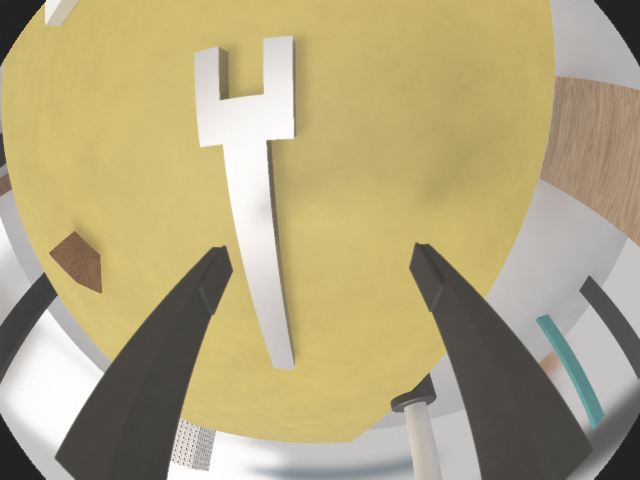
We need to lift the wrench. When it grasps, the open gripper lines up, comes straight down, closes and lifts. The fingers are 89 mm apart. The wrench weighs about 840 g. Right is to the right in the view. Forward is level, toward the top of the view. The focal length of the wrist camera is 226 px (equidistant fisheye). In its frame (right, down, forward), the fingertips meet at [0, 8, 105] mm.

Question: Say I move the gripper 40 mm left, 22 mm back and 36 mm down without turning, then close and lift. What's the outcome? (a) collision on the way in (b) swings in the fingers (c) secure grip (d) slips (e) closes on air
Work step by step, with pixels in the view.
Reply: Open fingertips: [202, 252] and [327, 251]
Their height above the table: 9 mm
Way in: clear.
The fingers overlap it by 5 mm from their tips.
Width at the pads: 23 mm
Once gripped, the pads press on it head-on.
Weight: about 840 g
Center of mass: [261, 253], 2 mm horizontally from the middle of where it's gripped
The pads can hold that.
Answer: c

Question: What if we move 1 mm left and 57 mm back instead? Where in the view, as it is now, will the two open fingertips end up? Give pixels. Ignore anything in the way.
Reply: [251, 328] and [388, 326]
